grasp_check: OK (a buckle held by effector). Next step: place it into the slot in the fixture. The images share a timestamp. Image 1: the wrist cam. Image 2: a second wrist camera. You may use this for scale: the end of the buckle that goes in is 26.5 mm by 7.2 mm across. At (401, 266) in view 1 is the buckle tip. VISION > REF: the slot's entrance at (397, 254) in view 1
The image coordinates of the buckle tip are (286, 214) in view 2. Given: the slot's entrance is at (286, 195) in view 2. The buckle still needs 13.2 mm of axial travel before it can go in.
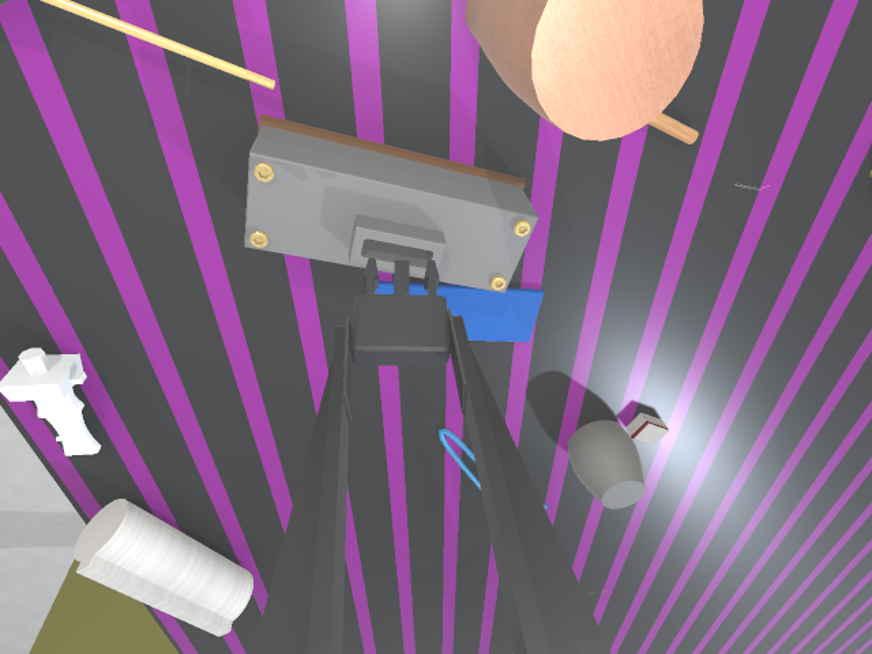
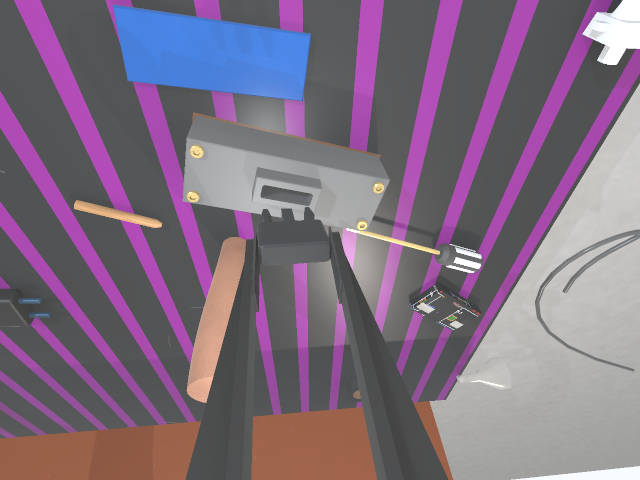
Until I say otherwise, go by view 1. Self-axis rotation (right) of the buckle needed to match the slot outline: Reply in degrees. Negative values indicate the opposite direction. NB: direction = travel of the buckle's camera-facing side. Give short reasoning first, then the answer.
Across its tip, its midline runs from (368, 265) to (434, 267)
Matched to the slot, that would run from (369, 260) to (433, 272)
So it's rolled about 13° left
Answer: 13
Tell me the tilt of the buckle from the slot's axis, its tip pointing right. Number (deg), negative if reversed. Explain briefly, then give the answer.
Tip at (401, 266)
30 mm back along its center line: (401, 331)
If it were straight, that would be at (407, 318)
The difference has a component of 7.3 px left
At about 3.13 px/mm, that's 7.3 / 3.13 = 2.3 mm
Its back end leans asin(2.3 / 30) = 4° that way, so its tip points right
Answer: 4
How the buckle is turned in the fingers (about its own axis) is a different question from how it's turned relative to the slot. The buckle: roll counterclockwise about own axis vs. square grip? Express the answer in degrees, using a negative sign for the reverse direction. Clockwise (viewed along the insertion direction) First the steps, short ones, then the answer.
Across its tip, its midline runs from (368, 265) to (434, 267)
Square in the fingers, that would run from (368, 267) to (434, 265)
So it's rolled about 4° clockwise
Answer: -4
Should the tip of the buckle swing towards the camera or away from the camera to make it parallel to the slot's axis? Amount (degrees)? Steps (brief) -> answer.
Tip at (401, 266)
30 mm back along its center line: (401, 331)
If it were straight, that would be at (407, 318)
The difference has a component of 13.9 px away from the camera
At about 2.41 px/mm, that's 13.9 / 2.41 = 5.8 mm
Its back end leans asin(5.8 / 30) = 11° that way, so its tip points towards the camera
Answer: 11° away
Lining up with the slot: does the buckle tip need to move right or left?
left
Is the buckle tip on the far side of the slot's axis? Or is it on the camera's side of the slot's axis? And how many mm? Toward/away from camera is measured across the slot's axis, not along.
2.7 mm to the camera's side
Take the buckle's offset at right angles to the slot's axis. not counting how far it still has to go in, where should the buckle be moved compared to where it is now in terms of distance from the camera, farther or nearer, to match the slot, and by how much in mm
farther, 2.7 mm
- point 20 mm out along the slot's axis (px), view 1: (400, 283)
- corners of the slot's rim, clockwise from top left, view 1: (364, 238), (434, 251), (428, 269), (360, 256)
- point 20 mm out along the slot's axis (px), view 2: (288, 217)
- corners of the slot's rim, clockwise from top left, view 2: (262, 184), (313, 194), (309, 206), (259, 197)
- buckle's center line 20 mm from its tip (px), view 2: (290, 232)
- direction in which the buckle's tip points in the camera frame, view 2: [-0.18, -0.47, 0.87]
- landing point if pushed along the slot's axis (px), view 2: (285, 200)
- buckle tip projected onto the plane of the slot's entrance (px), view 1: (399, 247)
